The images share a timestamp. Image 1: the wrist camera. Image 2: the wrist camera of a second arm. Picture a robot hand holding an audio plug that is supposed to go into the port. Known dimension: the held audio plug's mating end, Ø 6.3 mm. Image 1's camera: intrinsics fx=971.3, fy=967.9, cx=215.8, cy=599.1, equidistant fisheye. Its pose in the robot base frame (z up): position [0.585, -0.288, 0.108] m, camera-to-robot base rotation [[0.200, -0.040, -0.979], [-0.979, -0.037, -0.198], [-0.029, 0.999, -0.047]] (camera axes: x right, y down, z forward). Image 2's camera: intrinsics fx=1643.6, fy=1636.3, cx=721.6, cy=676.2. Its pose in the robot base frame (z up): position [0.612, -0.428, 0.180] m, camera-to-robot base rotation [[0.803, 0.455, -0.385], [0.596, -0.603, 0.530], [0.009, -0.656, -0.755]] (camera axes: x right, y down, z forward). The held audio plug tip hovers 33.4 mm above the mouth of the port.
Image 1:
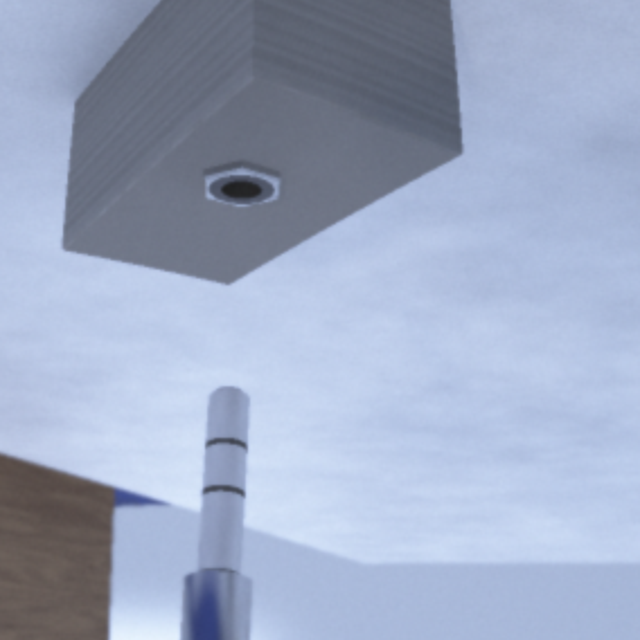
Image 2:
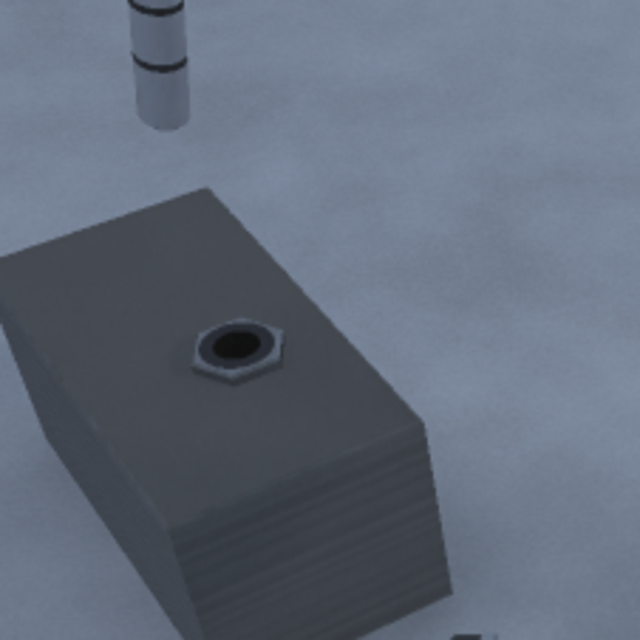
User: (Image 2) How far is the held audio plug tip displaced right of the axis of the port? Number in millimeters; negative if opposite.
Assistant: -1.4

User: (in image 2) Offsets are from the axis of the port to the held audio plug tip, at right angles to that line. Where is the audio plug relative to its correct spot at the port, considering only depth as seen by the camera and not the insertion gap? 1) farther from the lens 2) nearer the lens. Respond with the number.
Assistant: 1

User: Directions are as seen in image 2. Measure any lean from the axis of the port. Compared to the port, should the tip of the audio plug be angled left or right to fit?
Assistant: Right.

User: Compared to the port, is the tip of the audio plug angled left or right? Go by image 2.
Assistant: Left.

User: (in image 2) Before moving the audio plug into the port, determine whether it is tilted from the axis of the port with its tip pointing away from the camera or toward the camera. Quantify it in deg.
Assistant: 7° away
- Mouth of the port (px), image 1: (241, 189)
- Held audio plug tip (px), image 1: (229, 392)
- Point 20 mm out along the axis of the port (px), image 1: (238, 304)
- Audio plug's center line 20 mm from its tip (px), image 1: (222, 514)
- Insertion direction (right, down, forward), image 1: [0.03, -1.00, 0.05]
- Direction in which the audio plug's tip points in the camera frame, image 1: [0.06, -0.97, 0.25]
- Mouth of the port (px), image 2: (236, 345)
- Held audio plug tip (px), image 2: (164, 120)
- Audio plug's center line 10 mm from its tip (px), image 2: (159, 49)
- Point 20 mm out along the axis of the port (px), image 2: (204, 222)
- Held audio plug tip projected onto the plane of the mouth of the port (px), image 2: (223, 335)
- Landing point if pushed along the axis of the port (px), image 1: (234, 198)
